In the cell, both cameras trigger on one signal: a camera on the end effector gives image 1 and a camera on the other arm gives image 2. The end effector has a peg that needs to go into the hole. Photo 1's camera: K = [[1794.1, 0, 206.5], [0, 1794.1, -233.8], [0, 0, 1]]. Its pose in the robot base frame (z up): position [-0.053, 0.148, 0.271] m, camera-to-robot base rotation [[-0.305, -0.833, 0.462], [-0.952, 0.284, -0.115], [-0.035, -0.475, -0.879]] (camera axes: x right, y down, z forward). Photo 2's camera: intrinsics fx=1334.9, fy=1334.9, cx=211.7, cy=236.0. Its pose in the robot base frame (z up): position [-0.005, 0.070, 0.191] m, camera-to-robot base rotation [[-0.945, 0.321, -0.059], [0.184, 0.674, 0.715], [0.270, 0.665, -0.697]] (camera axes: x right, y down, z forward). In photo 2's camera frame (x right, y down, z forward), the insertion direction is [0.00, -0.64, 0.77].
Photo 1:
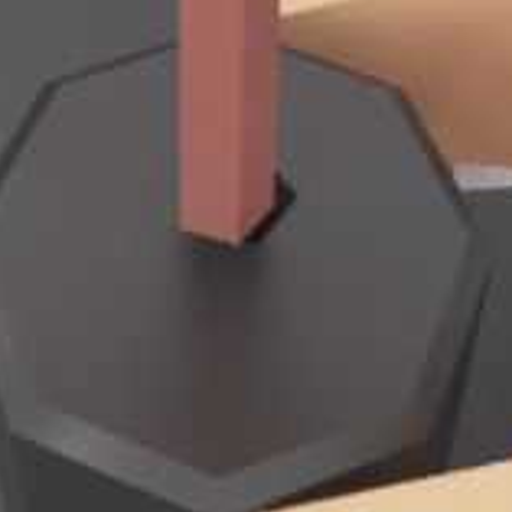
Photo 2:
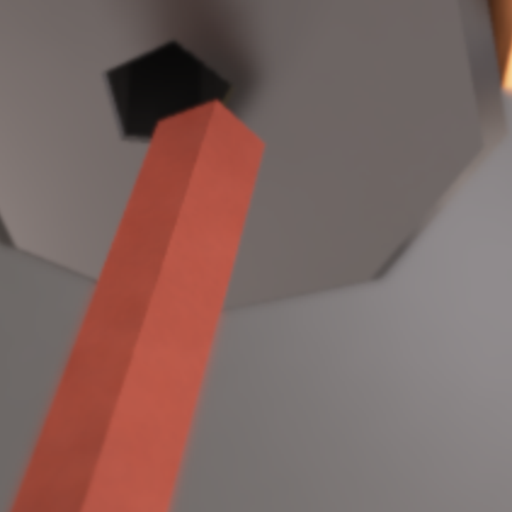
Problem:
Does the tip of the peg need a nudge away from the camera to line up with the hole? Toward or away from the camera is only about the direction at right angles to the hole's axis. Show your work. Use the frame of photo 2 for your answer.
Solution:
Photo 2: tip at (210, 144), hole at (166, 98)
Photo 1: tip at (222, 208), hole at (239, 193)
Let g be the gap along the axis, d the offset away from photo 2's camera, and s the offset to the right in photo 2
s ≈ 3.5 mm
In photo 2 it looks 3.4 mm out along the axis: 0.56 g + 0.83 d - 0.02 s = 3.4
In photo 1 it looks -1.5 mm across the axis (right is positive): -1.0 d + 0.1 s = -1.5
Solving: g = 3.5 mm, d = 1.8 mm
Answer: no
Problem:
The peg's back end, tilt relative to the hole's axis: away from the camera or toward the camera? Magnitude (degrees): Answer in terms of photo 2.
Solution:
toward, 1 deg
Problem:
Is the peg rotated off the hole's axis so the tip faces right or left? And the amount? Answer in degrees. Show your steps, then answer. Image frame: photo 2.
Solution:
Tip at (210, 144)
30 mm back along its center line: (122, 419)
If it were straight, that would be at (208, 433)
The difference has a component of 86.2 px left
At about 16.35 px/mm, that's 86.2 / 16.35 = 5.3 mm
Its back end leans asin(5.3 / 30) = 10° that way, so its tip points right
Answer: right, 10 deg
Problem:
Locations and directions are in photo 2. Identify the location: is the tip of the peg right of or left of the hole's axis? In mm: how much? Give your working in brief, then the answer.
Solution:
Tip at (210, 144), hole at (166, 98)
Gap along the axis ≈ 3.5 mm
Pushed straight in, it lands at (210, 118)
Its miss has a component of 44.4 px right
Scale that way ≈ 12.51 px/mm
Offset = 44.4 / 12.51 = 3.5 mm
Answer: right, 3.5 mm
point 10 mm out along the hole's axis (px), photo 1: (240, 131)
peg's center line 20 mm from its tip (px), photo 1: (224, 43)
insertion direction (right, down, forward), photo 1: [0.00, 0.70, 0.71]
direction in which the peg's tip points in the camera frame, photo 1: [0.00, 0.82, 0.58]
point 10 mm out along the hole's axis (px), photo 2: (162, 175)
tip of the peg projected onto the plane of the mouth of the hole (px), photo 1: (222, 229)
